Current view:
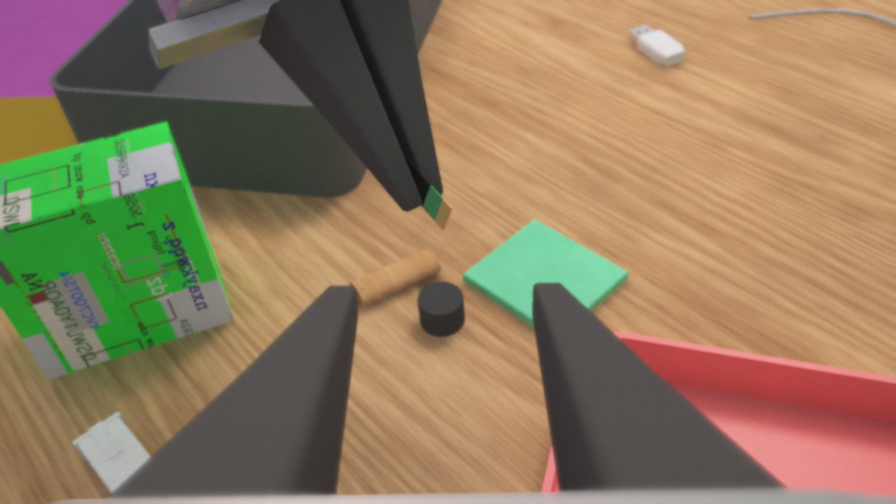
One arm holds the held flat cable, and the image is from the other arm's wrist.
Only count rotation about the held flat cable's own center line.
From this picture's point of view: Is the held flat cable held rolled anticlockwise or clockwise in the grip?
Clockwise
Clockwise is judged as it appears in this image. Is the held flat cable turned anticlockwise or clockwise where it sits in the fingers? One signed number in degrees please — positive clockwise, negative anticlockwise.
22
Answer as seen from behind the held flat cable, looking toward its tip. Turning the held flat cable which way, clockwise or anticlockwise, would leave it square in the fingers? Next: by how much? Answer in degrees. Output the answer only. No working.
Clockwise, 22°
